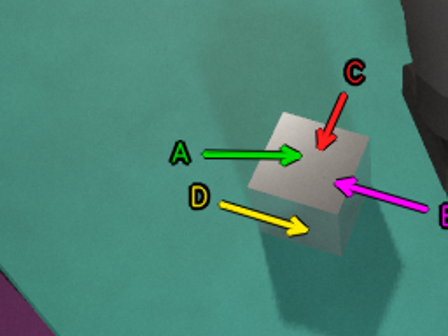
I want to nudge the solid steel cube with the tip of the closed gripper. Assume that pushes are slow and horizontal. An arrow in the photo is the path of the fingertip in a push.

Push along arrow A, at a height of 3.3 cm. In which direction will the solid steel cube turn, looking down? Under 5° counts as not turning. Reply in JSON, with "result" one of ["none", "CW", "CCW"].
{"result": "CW"}

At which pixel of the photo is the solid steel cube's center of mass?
(313, 185)
